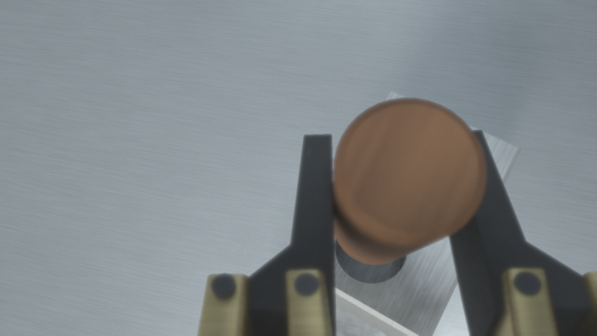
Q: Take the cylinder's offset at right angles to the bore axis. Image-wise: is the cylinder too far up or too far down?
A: Too far up
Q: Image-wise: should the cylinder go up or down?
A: Down
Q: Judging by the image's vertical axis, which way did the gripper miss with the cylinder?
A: Up
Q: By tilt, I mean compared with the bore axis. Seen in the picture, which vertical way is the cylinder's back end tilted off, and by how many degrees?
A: Down, 8°
